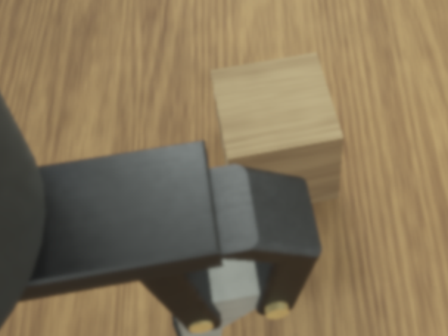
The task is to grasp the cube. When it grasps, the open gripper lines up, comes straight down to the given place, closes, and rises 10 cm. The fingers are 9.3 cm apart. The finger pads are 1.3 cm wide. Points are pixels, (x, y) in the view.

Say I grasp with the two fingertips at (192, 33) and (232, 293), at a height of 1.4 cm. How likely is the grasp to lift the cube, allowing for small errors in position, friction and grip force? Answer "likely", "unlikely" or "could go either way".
could go either way
